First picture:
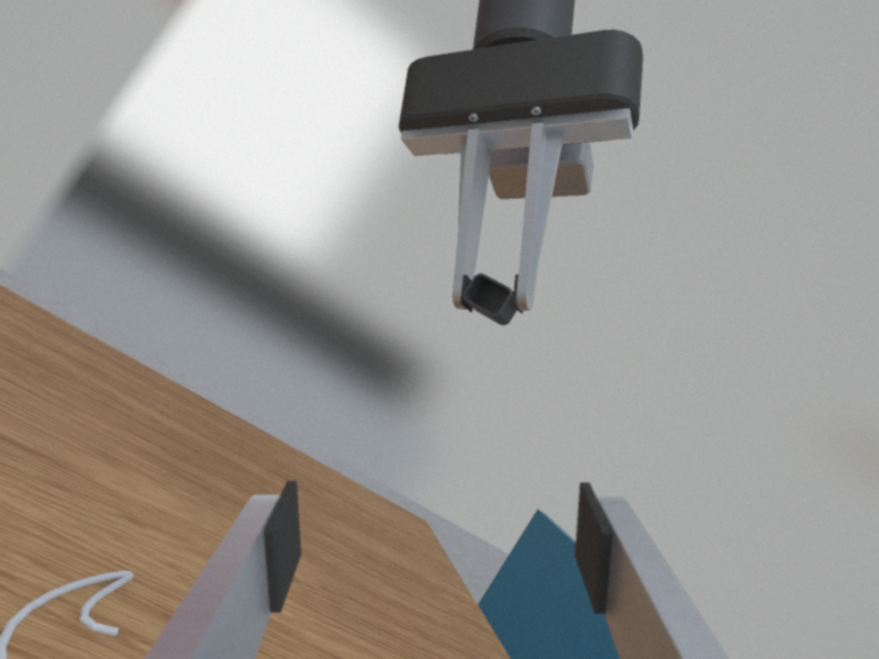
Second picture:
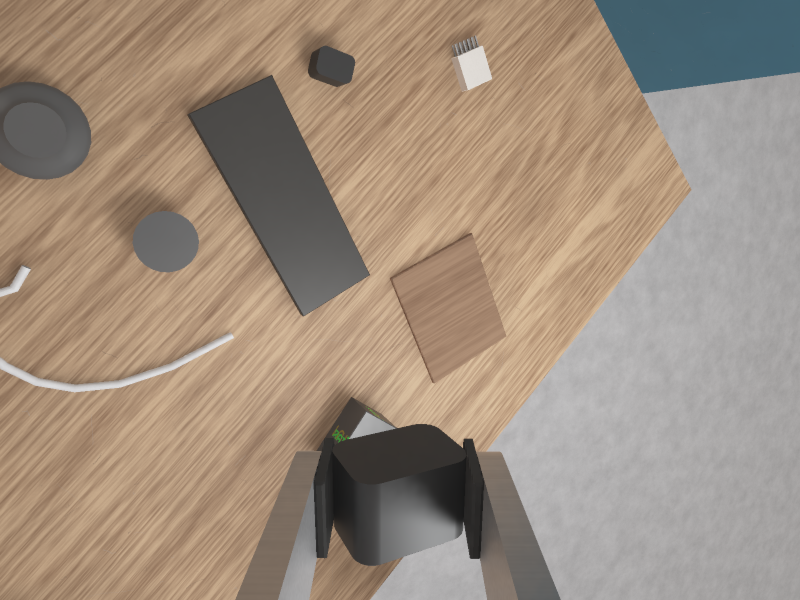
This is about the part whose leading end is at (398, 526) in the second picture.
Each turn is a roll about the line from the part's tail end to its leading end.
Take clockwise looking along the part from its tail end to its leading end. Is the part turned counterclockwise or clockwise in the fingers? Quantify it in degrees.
counterclockwise, 27°
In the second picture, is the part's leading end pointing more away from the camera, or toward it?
away
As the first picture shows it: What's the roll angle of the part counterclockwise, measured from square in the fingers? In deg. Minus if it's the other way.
-27
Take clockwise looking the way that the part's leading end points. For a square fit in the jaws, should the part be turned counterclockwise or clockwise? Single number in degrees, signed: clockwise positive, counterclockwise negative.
27
